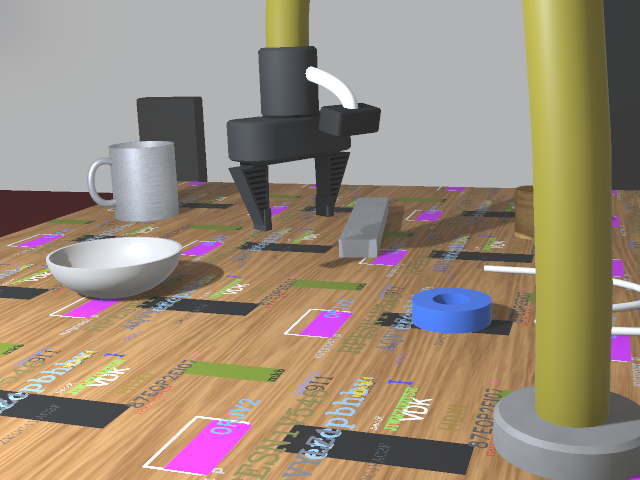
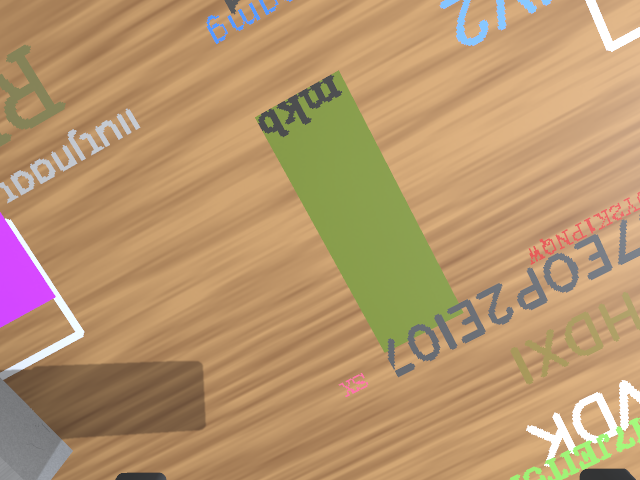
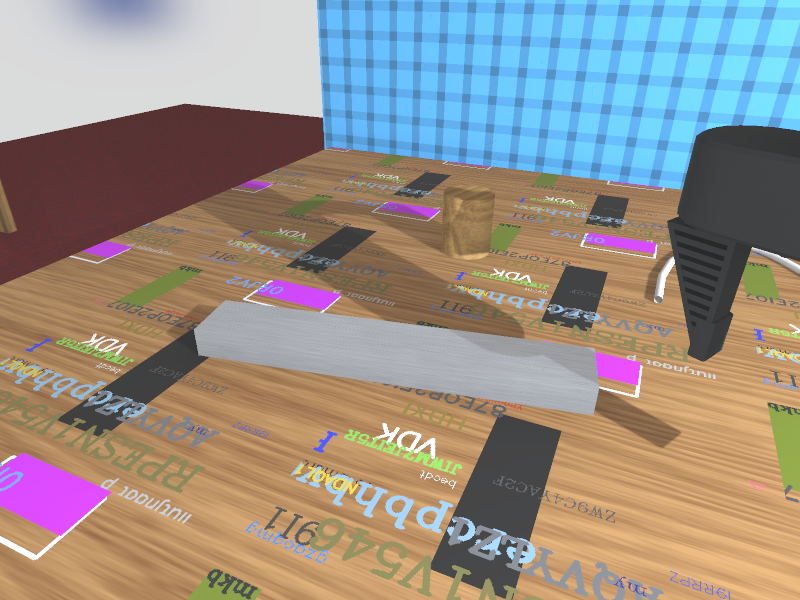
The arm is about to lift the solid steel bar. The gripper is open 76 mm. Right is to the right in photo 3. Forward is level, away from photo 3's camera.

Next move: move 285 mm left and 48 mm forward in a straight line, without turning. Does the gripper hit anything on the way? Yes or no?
No
